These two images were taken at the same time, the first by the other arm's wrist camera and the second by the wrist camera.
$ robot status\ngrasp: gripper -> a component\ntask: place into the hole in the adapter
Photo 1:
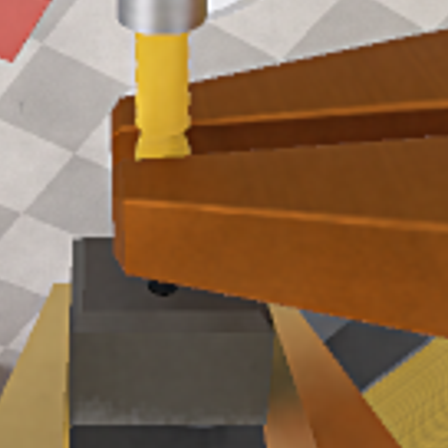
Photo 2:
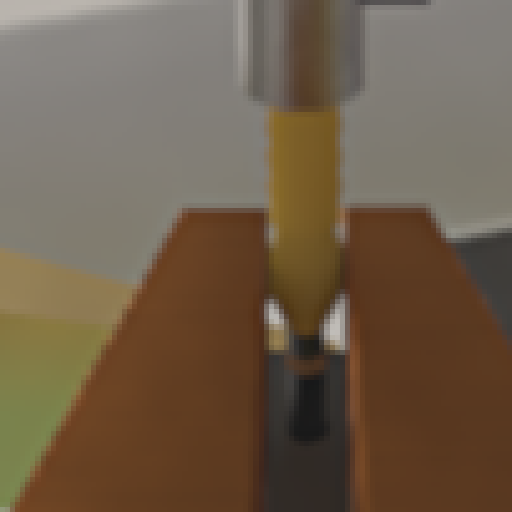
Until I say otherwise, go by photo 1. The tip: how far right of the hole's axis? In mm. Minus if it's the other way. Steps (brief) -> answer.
Tip at [163, 283], hole at [163, 284]
Gap along the axis ≈ 0.2 mm
Pushed straight in, it lands at [163, 284]
Its miss has a component of 0.5 px right
Scale that way ≈ 8.09 px/mm
Offset = 0.5 / 8.09 = 0.1 mm
Final answer: 0.1
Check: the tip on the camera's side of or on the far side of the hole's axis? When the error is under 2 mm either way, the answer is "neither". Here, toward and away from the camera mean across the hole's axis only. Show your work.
Photo 1: tip at [163, 283], hole at [163, 284]
Photo 2: tip at [307, 426], hole at [307, 427]
Let g be the gap along the axis, d the offset away from photo 1's camera, and s the offset to the right in photo 1
s ≈ 0.1 mm
In photo 1 it looks 0.1 mm out along the axis: 0.75 g + 0.66 d = 0.1
In photo 2 it looks -0.1 mm across the axis (right is positive): 1.0 d - 0.1 s = -0.1
Solving: g = 0.2 mm, d = -0.1 mm
Final answer: neither
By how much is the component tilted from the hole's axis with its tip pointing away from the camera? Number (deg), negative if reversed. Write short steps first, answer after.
If it were straight, the component would be seen about 49° from end-on
It's seen about 49° from end-on
Its rear end leans 49 - 49 = 0°
Final answer: 0
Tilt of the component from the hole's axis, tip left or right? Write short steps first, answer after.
Tip at [163, 283]
30 mm back along its center line: [162, 67]
If it were straight, that would be at [171, 67]
The difference has a component of 9.3 px left
At about 8.88 px/mm, that's 9.3 / 8.88 = 1.0 mm
Its rear end leans asin(1.0 / 30) = 2° that way, so its tip points right
Final answer: right
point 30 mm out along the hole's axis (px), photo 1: [170, 69]
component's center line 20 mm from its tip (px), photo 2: [305, 244]
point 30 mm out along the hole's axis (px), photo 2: [303, 153]
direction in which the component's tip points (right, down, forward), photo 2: [0.00, 0.88, 0.47]
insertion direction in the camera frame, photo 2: [0.01, 0.86, 0.50]
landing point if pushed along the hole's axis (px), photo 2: [307, 427]
